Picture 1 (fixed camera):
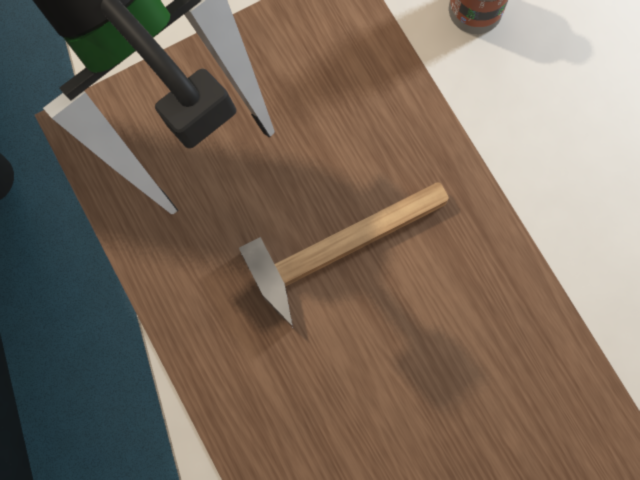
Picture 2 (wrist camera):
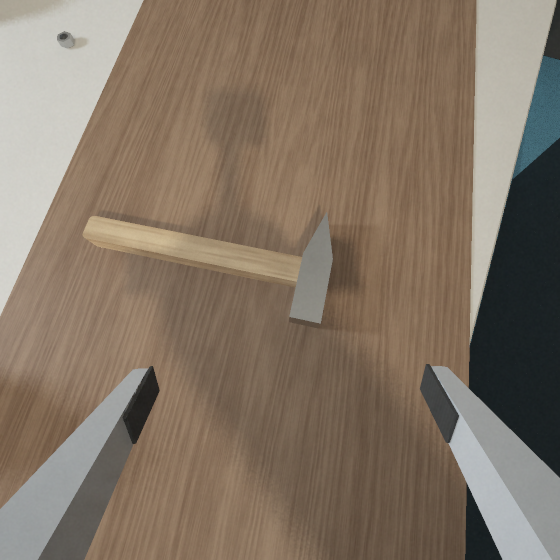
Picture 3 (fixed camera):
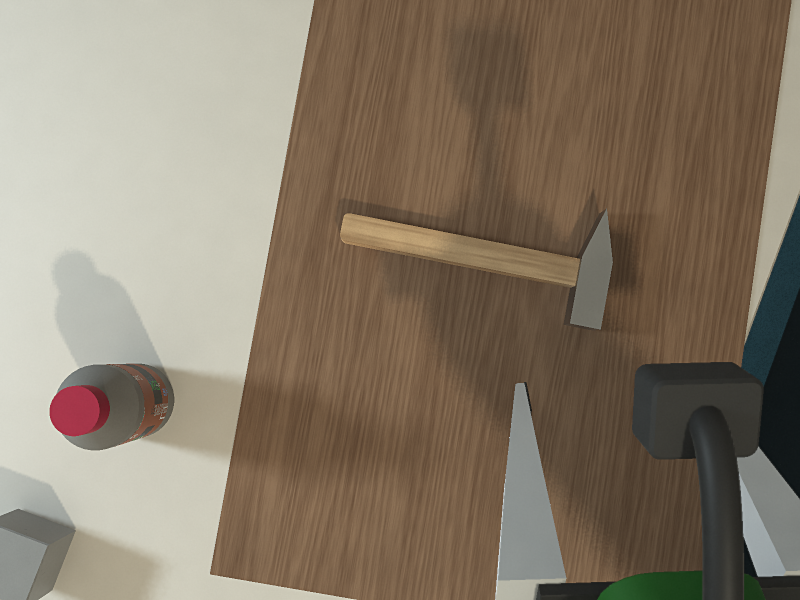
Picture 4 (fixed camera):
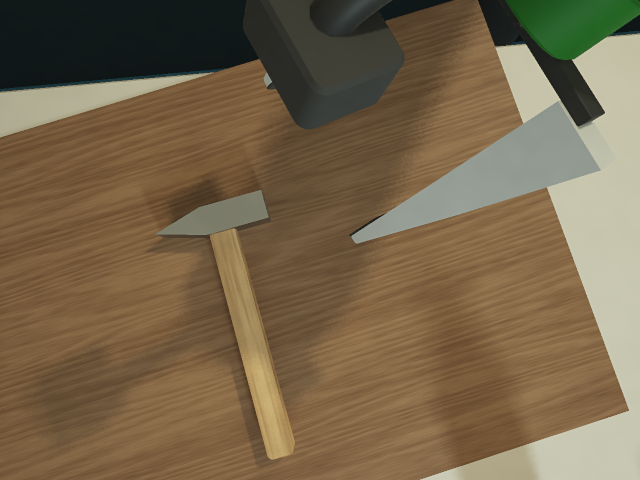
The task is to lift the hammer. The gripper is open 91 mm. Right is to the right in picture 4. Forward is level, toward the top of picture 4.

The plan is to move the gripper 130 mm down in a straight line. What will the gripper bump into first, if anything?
The table
